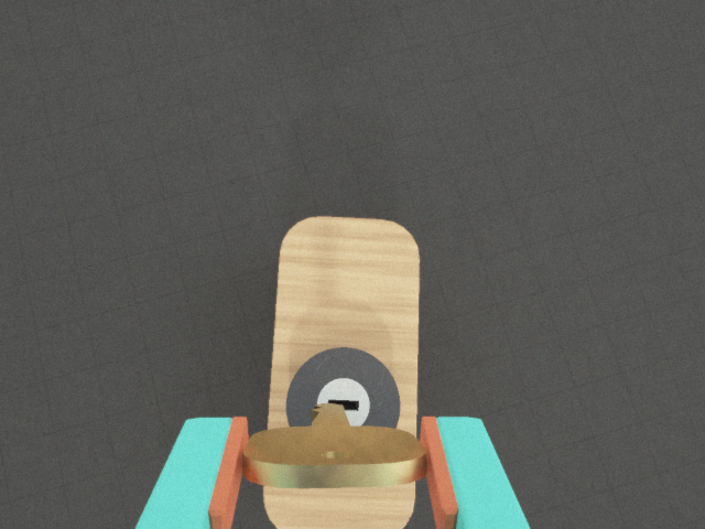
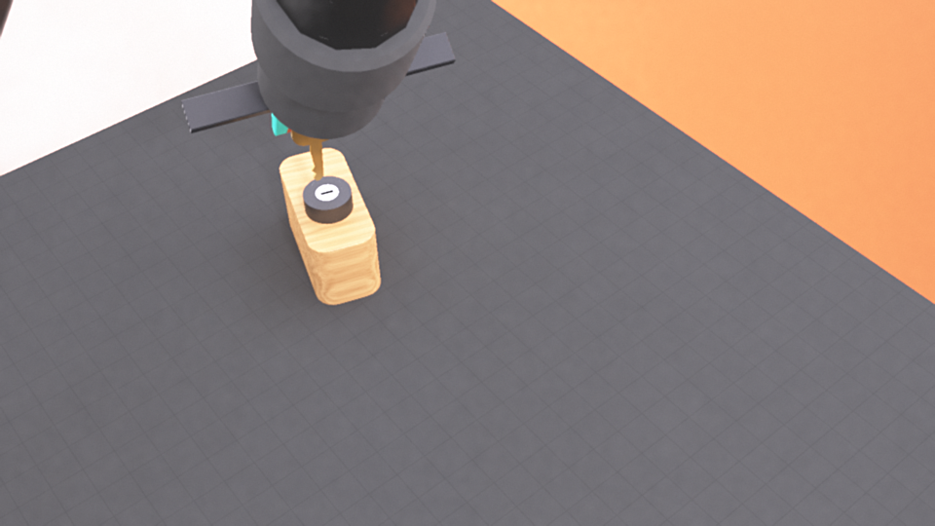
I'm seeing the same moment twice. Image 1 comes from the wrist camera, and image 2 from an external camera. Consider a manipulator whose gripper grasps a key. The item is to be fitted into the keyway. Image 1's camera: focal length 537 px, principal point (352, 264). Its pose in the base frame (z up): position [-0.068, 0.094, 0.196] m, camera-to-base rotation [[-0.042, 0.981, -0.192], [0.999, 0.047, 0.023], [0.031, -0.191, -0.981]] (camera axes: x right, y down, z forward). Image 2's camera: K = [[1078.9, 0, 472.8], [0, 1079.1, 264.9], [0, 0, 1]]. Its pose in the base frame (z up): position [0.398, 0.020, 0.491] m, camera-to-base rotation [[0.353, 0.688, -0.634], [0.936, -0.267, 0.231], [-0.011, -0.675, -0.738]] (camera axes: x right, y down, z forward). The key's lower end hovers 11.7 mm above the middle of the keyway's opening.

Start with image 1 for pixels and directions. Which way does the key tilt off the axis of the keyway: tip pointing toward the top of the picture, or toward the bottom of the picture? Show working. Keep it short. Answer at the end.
Tip at (326, 407)
50 mm back along its center line: (336, 464)
If it were straight, that would be at (320, 433)
The difference has a component of 31.6 px toward the bottom of the picture
At about 7.73 px/mm, that's 31.6 / 7.73 = 4.1 mm
Its tail end leans asin(4.1 / 50) = 5° that way, so its tip points toward the top of the picture
=> Up

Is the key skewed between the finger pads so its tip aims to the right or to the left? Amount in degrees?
Left, 2°

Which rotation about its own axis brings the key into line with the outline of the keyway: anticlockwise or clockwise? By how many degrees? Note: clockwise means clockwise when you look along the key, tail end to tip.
Clockwise, 2°

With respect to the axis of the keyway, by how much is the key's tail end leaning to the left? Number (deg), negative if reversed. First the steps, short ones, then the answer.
Tip at (326, 407)
50 mm back along its center line: (336, 464)
If it were straight, that would be at (320, 433)
The difference has a component of 16.1 px to the right
At about 7.38 px/mm, that's 16.1 / 7.38 = 2.2 mm
Its tail end leans asin(2.2 / 50) = 3° that way, so its tip points to the left
=> -3
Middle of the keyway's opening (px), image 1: (343, 405)
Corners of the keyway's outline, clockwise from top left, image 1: (328, 399), (359, 400), (358, 410), (327, 409)
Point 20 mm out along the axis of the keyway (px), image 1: (344, 411)
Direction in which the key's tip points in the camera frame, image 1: [-0.08, 0.11, 0.99]
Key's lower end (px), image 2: (317, 179)
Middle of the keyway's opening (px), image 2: (327, 192)
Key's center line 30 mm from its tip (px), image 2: (315, 141)
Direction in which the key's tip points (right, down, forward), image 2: [-0.06, 0.63, 0.77]
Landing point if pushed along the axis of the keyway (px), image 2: (320, 194)
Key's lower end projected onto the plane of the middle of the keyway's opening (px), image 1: (327, 404)

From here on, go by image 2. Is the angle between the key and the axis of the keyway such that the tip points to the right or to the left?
Left
